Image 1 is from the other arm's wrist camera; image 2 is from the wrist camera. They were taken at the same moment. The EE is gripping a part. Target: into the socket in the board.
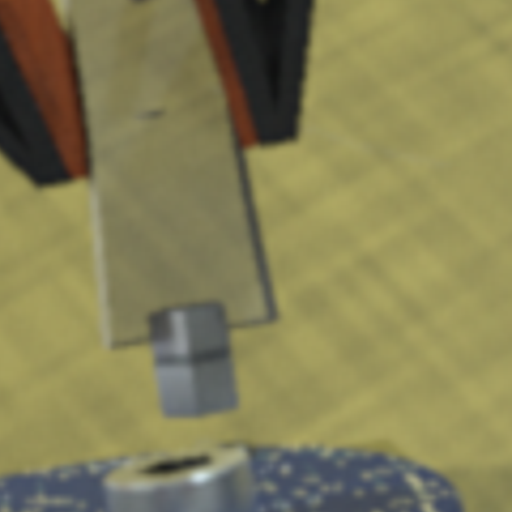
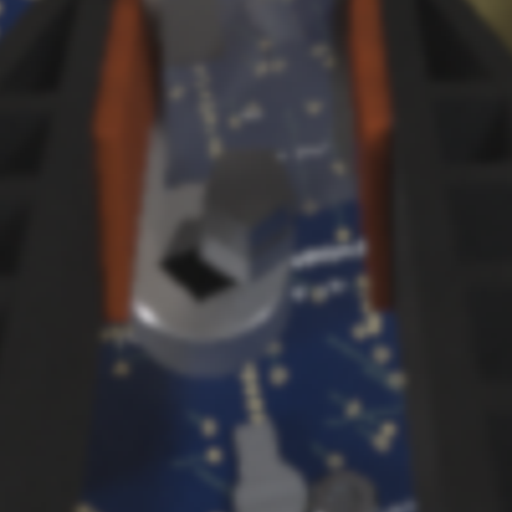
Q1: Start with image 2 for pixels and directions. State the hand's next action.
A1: Swing the part's back end 3° toward the viewer, pivoting on its leading end. Roll it 8° clockwise, as seen from its back end. Move the part 4 mm to the left and 2 mm away from the viewer. Then guide it straight in.
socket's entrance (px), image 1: x=176, y=465
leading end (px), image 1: x=202, y=412
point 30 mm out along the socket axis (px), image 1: x=128, y=200
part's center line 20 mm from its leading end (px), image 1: x=176, y=232
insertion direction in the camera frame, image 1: [0.17, 0.96, 0.24]
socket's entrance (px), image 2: x=206, y=257
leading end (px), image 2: x=247, y=244
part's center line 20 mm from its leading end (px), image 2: x=249, y=138
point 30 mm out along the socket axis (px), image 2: x=195, y=112
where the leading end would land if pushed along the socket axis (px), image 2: x=248, y=269
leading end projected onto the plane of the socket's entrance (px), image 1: x=211, y=462
